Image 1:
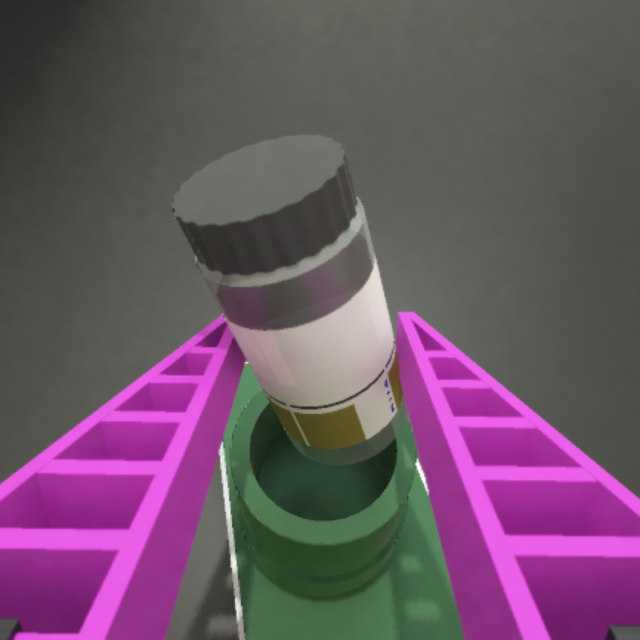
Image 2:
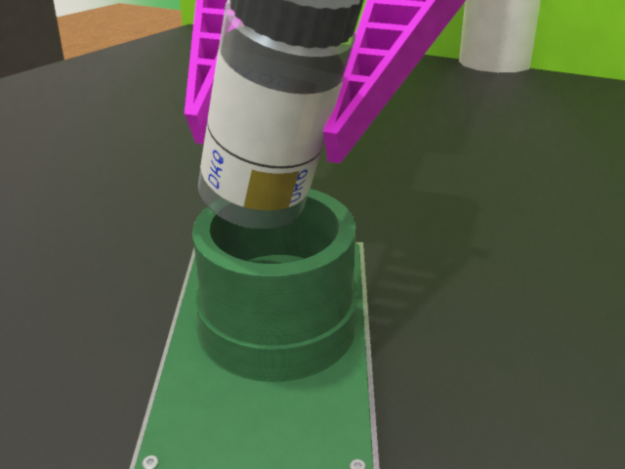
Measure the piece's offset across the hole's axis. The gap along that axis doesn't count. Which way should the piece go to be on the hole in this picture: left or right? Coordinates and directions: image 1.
left
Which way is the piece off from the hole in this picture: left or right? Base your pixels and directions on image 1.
right
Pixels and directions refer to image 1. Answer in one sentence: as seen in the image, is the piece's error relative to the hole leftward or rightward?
Its error is rightward.
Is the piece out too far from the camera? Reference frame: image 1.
Yes
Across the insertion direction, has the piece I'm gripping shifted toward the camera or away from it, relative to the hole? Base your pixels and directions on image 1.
It has shifted away from the camera.
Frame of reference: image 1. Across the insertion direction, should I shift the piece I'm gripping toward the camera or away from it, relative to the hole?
I should shift it toward the camera.
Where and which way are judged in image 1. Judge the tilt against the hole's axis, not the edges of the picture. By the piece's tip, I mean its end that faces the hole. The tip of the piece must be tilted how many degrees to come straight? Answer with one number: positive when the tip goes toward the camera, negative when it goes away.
-4°
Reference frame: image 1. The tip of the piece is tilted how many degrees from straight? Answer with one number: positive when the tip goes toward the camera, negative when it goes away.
+4°
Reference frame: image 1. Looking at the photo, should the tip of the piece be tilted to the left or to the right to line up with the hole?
To the left.
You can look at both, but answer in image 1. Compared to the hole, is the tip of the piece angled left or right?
Right.
